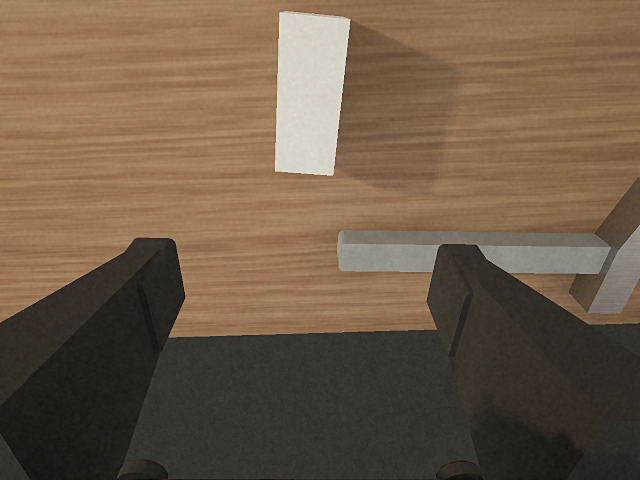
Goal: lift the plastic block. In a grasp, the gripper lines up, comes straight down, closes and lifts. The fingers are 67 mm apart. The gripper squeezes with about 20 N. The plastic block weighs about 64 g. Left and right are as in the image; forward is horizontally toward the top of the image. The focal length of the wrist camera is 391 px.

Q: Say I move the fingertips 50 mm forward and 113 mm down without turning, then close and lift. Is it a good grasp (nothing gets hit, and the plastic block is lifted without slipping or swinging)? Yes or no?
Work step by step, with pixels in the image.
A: Open fingertips: (234, 32) and (383, 37)
Their height above the table: 14 mm
Way in: clear.
The fingers overlap it by 28 mm from their tips.
Width at the pads: 26 mm
Once gripped, the pads press on it head-on.
Weight: about 64 g
Center of mass: (309, 92), 26 mm horizontally from the middle of where it's gripped
The pads can hold that.
Answer: Yes

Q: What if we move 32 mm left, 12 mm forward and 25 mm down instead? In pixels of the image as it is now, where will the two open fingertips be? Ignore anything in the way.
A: (93, 191) and (313, 196)

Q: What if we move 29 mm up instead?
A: (139, 354) and (468, 358)

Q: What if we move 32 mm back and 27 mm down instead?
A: (218, 298) and (399, 301)

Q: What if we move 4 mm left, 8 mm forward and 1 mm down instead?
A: (161, 241) and (421, 246)

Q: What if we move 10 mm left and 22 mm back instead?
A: (161, 330) and (388, 333)

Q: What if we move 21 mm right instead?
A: (260, 269) and (509, 274)

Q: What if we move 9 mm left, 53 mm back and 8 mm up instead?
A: (175, 422) and (385, 424)

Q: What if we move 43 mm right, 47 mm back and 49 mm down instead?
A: (332, 292) and (484, 294)
